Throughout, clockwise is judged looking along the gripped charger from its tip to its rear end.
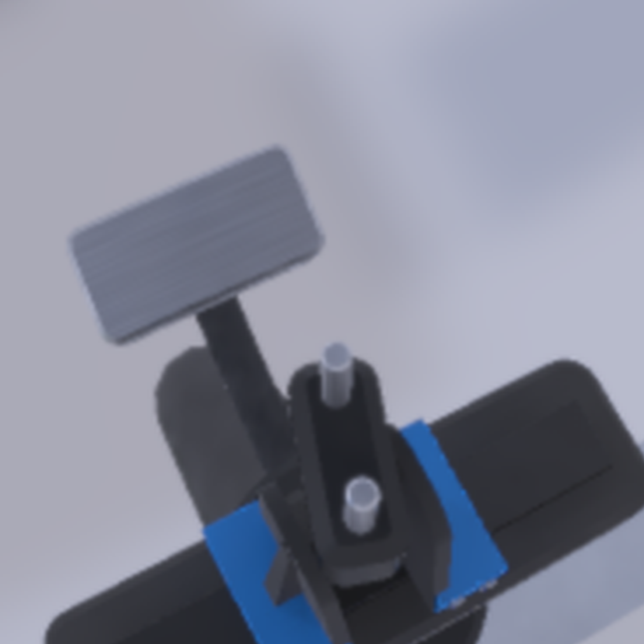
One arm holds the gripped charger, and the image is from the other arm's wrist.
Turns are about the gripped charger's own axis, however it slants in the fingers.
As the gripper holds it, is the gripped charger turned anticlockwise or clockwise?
Clockwise

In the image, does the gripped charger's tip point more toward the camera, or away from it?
Toward
